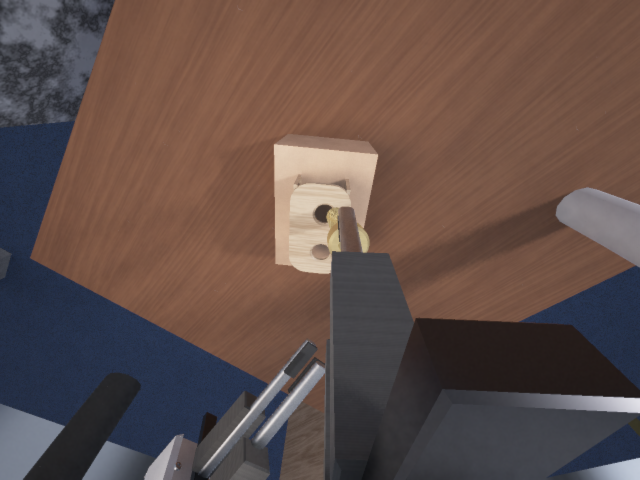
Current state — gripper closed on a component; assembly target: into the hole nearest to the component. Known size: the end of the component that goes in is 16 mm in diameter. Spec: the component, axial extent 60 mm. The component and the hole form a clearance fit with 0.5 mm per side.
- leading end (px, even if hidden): [335, 216]
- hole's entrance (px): [324, 214]
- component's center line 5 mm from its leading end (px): [336, 218]
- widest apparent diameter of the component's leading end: 18 px
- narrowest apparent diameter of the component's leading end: 17 px
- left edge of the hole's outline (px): [314, 214]
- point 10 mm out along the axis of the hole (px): [324, 220]
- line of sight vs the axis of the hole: 24°
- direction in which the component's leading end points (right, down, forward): [-0.08, -0.38, 0.92]
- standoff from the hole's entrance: 0.15 cm
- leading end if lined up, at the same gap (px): [324, 215]
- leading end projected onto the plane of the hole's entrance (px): [335, 215]
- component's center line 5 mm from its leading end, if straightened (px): [335, 218]
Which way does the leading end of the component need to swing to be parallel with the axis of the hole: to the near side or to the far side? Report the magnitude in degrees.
Hard to tell from this view: probably between 26° to the near side and 3° to the far side. A closer look or another angle would help.
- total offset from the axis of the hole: 0.92 cm
